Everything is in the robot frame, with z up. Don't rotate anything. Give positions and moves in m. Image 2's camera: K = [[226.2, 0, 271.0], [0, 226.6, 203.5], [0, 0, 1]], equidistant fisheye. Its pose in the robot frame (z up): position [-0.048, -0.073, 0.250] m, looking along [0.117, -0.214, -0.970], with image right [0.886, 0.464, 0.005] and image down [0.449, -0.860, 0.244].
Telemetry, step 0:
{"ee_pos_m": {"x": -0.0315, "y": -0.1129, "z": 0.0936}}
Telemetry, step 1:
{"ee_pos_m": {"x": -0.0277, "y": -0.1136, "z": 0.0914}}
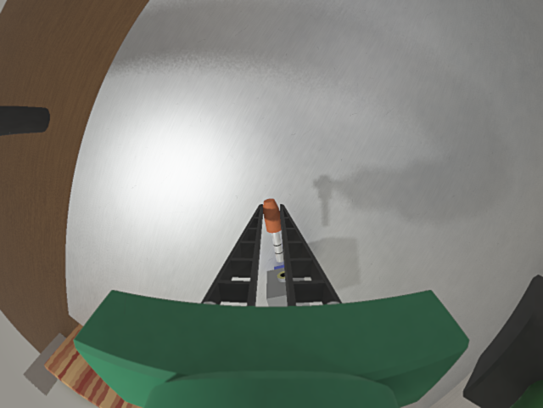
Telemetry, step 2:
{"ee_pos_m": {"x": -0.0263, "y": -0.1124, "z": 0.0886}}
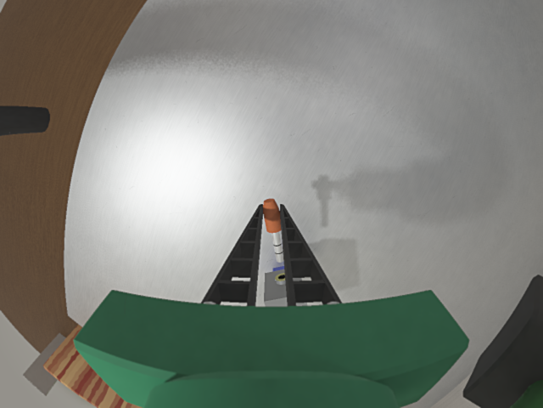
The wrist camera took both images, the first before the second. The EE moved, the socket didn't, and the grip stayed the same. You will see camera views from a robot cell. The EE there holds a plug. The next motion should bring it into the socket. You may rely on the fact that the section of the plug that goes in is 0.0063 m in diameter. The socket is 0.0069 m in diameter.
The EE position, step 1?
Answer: {"x": -0.0277, "y": -0.1136, "z": 0.0914}

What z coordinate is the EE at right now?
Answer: 0.0886 m
